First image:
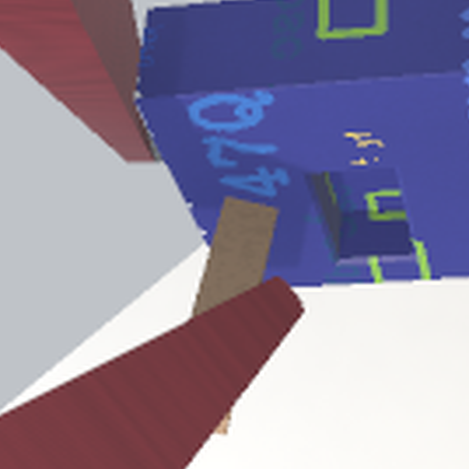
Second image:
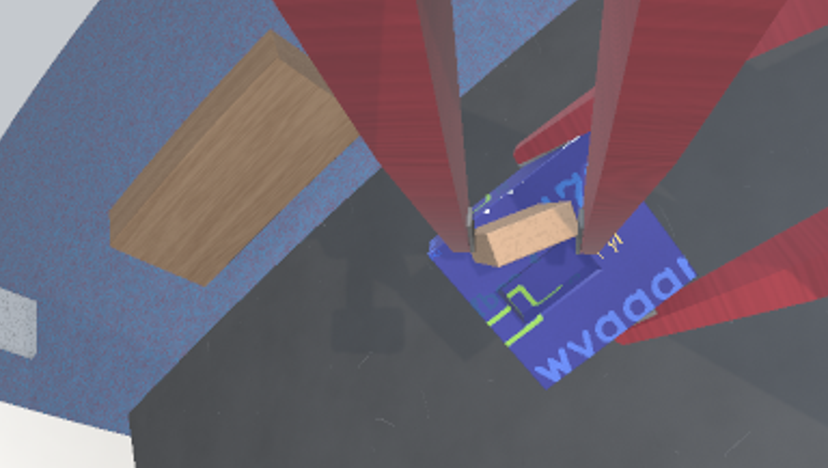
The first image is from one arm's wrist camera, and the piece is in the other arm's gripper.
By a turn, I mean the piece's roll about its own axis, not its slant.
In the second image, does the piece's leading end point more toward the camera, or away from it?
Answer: Away
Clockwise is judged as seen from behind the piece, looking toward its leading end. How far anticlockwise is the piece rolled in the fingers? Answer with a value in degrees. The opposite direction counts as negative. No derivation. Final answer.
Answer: 21.4
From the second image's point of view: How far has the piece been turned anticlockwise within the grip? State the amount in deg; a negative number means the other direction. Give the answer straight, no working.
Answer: 21.4
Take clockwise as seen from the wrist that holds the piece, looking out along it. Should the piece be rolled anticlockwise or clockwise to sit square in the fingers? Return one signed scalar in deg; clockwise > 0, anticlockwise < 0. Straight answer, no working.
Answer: 21.4
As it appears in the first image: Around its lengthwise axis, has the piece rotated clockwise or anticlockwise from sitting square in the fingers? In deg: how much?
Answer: Anticlockwise, 21.4°
